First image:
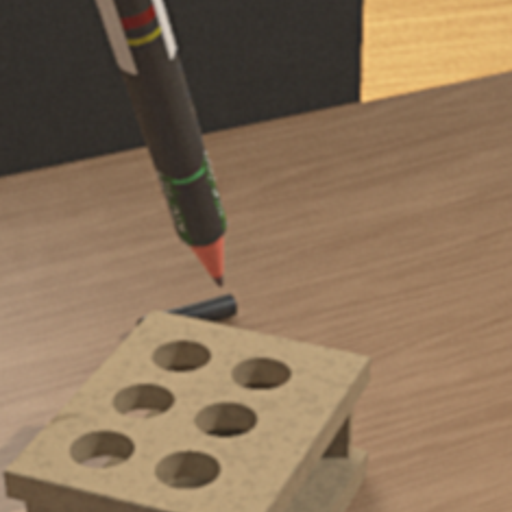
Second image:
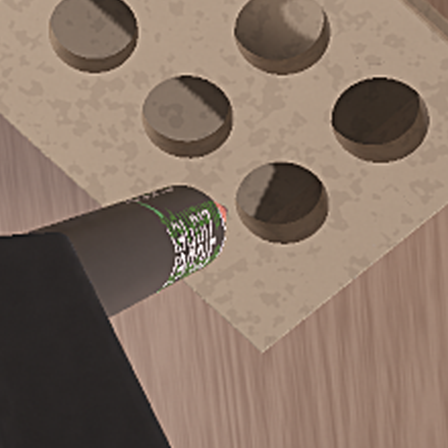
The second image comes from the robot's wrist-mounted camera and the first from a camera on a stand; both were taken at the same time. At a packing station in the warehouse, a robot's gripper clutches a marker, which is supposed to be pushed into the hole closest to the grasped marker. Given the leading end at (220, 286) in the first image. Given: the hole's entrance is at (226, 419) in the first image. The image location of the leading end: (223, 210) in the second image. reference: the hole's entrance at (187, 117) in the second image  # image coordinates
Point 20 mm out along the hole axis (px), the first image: (224, 347)
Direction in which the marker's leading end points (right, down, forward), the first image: [0.10, 0.52, 0.85]
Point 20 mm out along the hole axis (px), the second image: (194, 165)
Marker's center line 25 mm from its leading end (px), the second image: (175, 230)
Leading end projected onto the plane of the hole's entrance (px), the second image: (206, 121)
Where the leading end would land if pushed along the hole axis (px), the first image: (223, 412)

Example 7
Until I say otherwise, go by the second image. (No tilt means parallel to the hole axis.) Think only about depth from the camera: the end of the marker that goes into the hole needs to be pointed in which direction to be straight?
Toward the camera

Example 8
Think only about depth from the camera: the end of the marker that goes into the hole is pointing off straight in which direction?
Away from the camera

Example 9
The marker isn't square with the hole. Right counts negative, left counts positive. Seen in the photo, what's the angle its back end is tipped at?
15°

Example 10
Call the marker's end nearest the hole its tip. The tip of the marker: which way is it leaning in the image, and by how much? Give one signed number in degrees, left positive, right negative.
-15°

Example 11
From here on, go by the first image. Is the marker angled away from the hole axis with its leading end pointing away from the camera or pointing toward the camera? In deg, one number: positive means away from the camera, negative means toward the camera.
24

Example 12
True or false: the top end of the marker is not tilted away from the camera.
True
